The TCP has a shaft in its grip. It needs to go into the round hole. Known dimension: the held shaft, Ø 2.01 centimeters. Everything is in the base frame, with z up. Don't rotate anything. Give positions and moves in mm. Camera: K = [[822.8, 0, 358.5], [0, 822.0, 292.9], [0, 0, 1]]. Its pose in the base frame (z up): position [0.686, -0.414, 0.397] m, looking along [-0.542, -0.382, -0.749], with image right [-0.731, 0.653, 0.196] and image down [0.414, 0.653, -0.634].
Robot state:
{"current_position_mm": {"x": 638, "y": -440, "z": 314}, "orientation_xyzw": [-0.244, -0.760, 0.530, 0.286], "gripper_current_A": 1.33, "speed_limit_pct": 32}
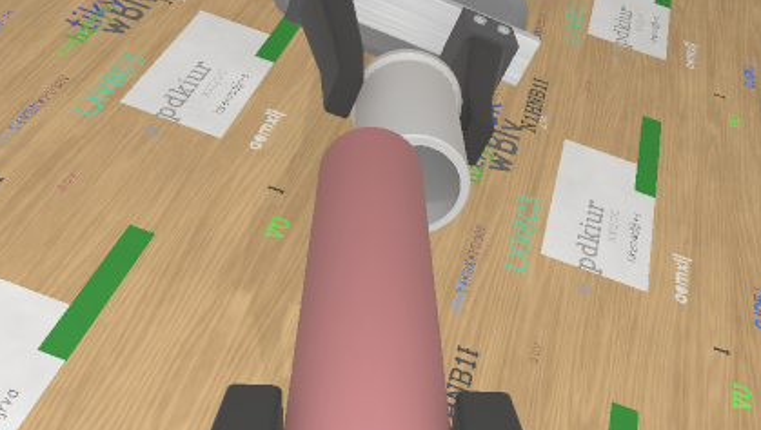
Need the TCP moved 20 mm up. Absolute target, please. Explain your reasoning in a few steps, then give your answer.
Now at {"x": 638, "y": -440, "z": 314}
Move by {"x": 0, "y": 0, "z": 20}
x: 638 + 0 = 638
y: -440 + 0 = -440
z: 314 + 20 = 334
=> {"x": 638, "y": -440, "z": 334}
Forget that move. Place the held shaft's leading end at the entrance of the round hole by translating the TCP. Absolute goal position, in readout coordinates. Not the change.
{"x": 622, "y": -440, "z": 302}
